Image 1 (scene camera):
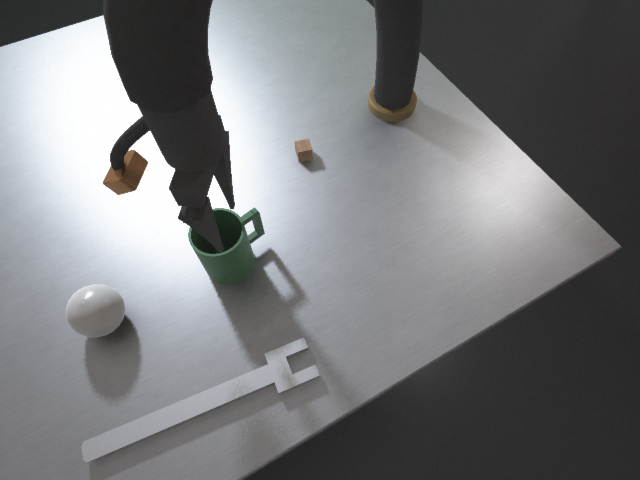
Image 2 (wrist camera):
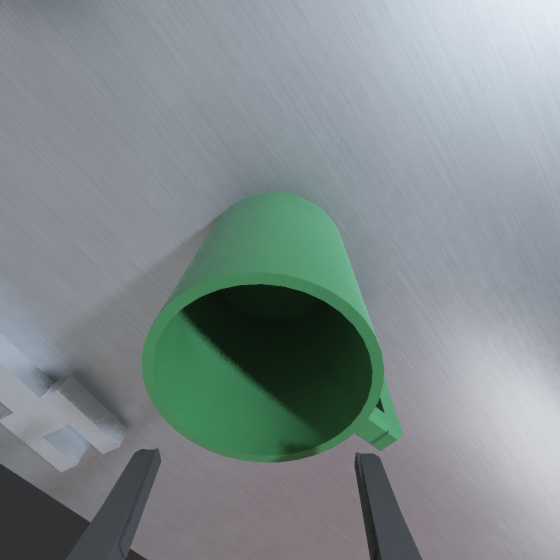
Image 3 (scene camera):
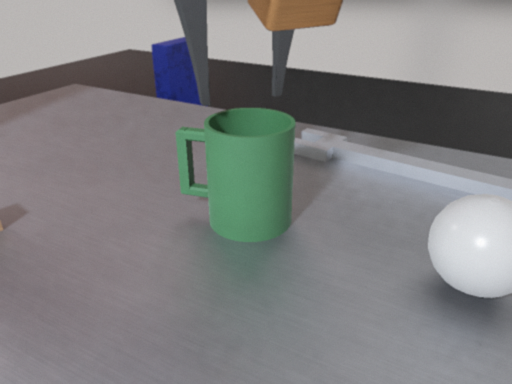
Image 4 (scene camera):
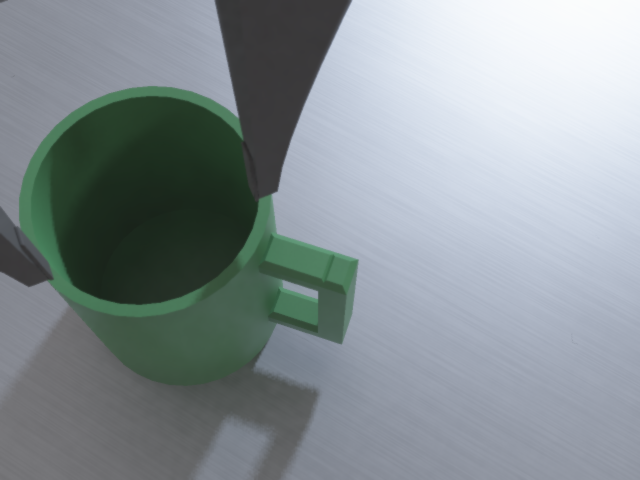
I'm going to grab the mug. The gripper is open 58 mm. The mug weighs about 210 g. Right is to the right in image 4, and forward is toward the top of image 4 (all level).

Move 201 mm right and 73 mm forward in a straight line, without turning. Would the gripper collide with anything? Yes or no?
No
